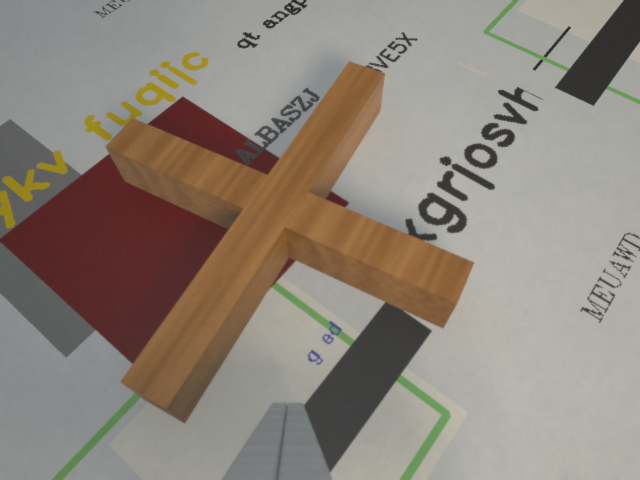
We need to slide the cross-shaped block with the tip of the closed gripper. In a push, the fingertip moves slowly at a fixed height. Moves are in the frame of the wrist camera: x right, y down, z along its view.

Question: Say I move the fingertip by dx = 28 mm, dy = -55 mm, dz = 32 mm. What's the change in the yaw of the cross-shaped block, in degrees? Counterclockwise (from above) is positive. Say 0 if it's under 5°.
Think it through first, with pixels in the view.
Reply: The push goes from (288, 427) to (378, 227).
In the view, it goes mostly up.
The center of mass is at (278, 217).
The push's line passes right of the center of mass.
Pushing up, right of the center of mass, turns it counterclockwise.
Answer: 19
